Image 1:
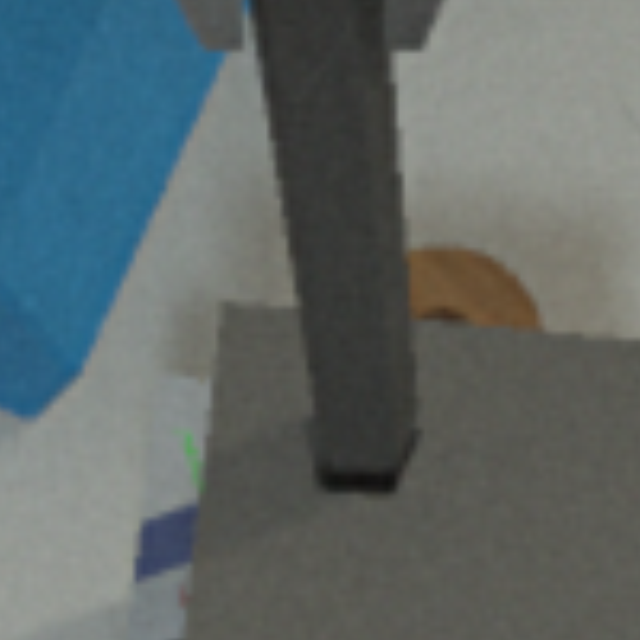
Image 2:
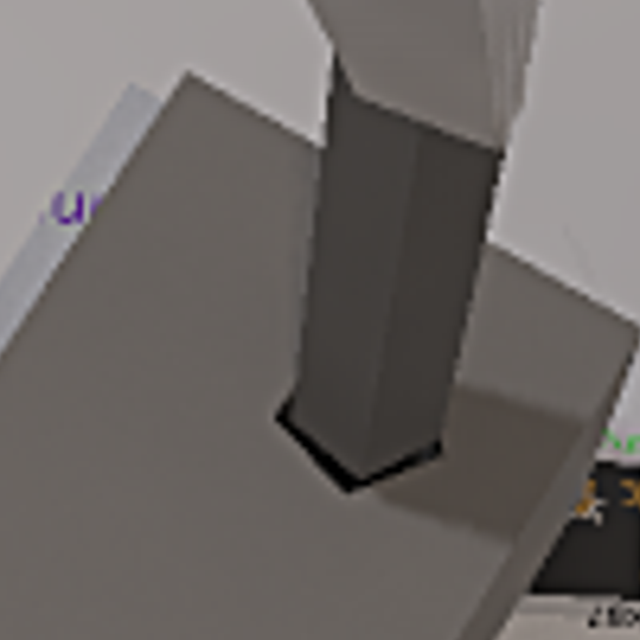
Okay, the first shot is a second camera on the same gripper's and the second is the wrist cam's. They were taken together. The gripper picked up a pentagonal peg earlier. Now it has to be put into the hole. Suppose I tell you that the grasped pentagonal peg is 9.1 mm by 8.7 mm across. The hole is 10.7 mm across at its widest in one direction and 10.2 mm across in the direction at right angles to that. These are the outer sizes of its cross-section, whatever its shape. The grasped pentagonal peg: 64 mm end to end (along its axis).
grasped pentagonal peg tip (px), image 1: [366, 427]
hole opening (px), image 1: [360, 445]
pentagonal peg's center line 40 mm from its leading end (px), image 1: [327, 102]
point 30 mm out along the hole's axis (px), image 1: [350, 218]
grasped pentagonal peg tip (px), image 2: [368, 407]
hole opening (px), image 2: [364, 410]
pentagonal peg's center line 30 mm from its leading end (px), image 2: [410, 160]
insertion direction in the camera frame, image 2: [-0.04, 0.21, 0.98]
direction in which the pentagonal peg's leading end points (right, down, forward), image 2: [-0.04, 0.25, 0.97]
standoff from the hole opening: 2 mm
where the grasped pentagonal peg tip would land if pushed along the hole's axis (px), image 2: [366, 420]
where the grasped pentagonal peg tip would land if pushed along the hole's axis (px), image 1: [367, 441]
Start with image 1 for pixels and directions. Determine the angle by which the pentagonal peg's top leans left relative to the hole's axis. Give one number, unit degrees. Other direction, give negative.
2.5
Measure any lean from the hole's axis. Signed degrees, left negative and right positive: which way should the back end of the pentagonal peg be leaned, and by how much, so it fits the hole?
+2.5°
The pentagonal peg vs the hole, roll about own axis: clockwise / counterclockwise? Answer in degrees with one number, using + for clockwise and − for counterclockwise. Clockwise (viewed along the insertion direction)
-6.0
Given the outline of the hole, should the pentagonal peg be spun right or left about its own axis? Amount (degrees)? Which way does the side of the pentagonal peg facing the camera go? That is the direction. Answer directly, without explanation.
left, 6.0 deg
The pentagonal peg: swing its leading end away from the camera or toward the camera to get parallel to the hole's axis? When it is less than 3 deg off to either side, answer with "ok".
ok
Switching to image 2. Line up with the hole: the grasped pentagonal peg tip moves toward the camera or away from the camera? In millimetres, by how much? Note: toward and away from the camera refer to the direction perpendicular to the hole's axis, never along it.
away, 1 mm
